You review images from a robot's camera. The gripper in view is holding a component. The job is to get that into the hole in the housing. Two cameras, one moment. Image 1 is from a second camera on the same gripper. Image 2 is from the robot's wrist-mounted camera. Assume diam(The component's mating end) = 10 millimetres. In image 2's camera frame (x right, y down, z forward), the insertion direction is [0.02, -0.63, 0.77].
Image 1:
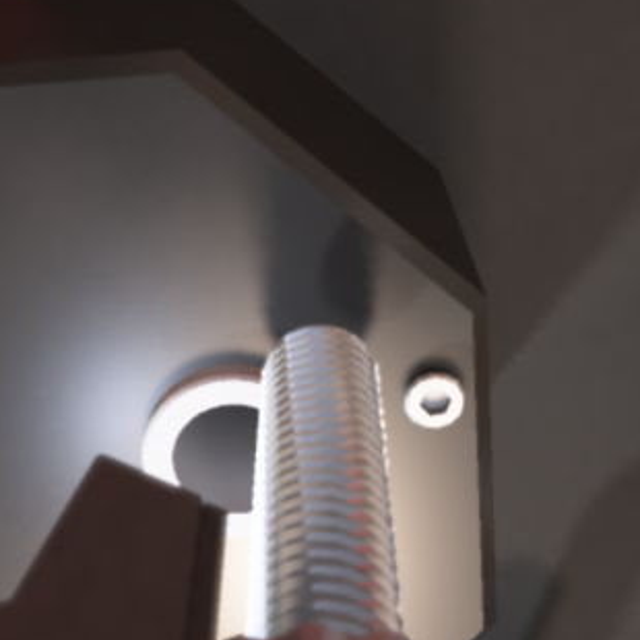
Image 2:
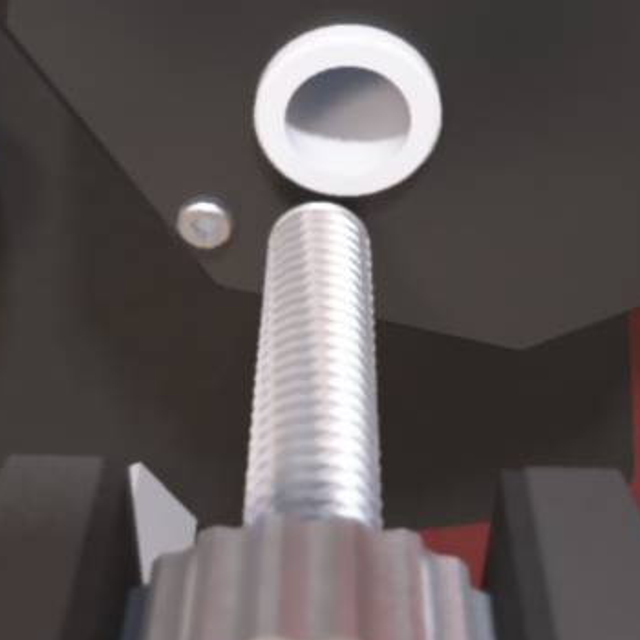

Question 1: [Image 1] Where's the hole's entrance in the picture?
(235, 459)
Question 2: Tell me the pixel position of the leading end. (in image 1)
(320, 371)
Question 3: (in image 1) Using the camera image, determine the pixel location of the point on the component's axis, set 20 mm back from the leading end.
(322, 517)
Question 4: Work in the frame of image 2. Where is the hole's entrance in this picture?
(347, 122)
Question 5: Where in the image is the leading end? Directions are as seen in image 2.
(319, 243)
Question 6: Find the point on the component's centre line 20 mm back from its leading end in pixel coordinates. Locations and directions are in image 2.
(315, 383)
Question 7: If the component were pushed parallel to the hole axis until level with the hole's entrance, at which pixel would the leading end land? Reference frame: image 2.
(319, 230)
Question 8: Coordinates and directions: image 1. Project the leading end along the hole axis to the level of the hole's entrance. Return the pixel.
(319, 360)
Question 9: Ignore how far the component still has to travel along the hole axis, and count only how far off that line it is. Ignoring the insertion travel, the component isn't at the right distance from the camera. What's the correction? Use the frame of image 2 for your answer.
Bring it closer to the camera.
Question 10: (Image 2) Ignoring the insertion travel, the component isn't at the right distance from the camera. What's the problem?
It's too far from the camera.
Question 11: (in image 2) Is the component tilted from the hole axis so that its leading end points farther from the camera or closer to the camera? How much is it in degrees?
3° farther
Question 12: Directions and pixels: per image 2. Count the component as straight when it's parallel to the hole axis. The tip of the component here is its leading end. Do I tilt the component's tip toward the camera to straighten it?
Yes.
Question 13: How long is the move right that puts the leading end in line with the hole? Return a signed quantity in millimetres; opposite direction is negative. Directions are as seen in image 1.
-7.6
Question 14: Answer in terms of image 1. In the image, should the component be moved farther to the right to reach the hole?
No
